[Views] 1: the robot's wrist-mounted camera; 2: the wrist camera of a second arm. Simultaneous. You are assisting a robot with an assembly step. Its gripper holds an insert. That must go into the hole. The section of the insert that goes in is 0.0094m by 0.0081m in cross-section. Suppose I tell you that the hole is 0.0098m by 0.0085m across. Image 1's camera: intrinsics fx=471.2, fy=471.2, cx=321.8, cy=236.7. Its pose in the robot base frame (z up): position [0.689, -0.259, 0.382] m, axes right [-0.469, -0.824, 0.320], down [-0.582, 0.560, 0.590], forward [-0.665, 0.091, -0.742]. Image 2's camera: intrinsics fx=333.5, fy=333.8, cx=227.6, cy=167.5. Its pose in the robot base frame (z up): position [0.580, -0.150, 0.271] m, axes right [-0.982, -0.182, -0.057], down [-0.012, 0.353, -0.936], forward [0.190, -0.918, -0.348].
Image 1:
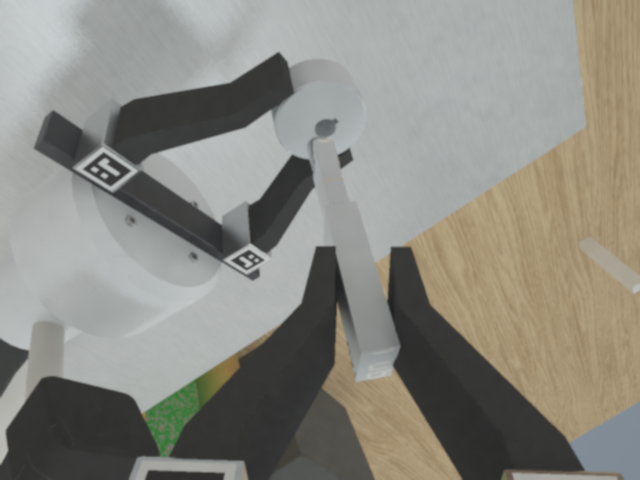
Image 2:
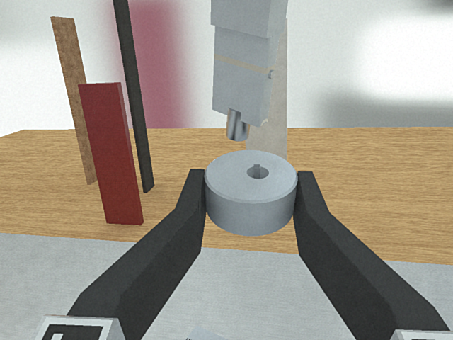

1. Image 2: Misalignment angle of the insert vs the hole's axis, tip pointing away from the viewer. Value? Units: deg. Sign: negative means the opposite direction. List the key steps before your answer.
Tip at x=237, y=135
30 mm back along its center line: x=244, y=47
If it were straight, that would be at x=238, y=46
The difference has a component of 0.9 px toward the viewer
At about 0.83 px/mm, that's 0.9 / 0.83 = 1.1 mm
Its tail end leans asin(1.1 / 30) = 2° that way, so its tip points away from the viewer
Answer: 2
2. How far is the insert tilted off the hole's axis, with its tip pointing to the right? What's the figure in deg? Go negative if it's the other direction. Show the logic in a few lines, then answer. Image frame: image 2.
Tip at x=237, y=135
30 mm back along its center line: x=244, y=47
If it were straight, that would be at x=238, y=46
The difference has a component of 6.7 px to the right
At about 3.35 px/mm, that's 6.7 / 3.35 = 2.0 mm
Its tail end leans asin(2.0 / 30) = 4° that way, so its tip points to the left
Answer: -4
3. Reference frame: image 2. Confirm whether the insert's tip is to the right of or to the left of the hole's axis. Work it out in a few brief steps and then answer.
Tip at x=237, y=135, hole at x=257, y=172
Gap along the axis ≈ 16.3 mm
Pushed straight in, it lands at x=236, y=174
Its miss has a component of 20.7 px to the left
Scale that way ≈ 2.65 px/mm
Offset = 20.7 / 2.65 = 7.8 mm
Answer: Left
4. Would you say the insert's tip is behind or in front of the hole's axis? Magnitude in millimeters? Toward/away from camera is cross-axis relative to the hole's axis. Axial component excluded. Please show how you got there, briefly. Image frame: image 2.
Image 2: tip at x=237, y=135, hole at x=257, y=172
Image 1: tip at x=318, y=144, hole at x=325, y=128
Let g be the gap along the axis, d the offset away from image 2's camera, and s the offset to the right in image 2
s ≈ -7.8 mm
In image 2 it looks 12.4 mm out along the axis: 0.83 g + 0.56 d + 0.02 s = 12.4
In image 1 it looks -4.1 mm across the axis (right is positive): 0.95 d + 0.32 s = -4.1
Solving: g = 16.3 mm, d = -1.7 mm
Answer: In front, 1.7 mm
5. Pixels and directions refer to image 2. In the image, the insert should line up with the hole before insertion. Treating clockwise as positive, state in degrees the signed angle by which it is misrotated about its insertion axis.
+36°
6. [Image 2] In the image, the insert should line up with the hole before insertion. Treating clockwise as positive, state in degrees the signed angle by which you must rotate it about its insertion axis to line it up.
-36°
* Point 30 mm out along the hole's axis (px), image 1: x=341, y=180
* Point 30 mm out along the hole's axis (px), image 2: x=261, y=96
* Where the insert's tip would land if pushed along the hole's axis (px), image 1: x=310, y=117
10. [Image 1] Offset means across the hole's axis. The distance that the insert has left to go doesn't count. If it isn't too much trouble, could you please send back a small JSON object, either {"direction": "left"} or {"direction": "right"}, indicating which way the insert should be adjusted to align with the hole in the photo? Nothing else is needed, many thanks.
{"direction": "right"}
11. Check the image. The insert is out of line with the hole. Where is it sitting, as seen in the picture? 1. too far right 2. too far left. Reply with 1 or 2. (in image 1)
2
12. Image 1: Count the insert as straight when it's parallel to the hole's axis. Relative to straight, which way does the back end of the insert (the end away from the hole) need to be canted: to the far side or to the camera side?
Camera side
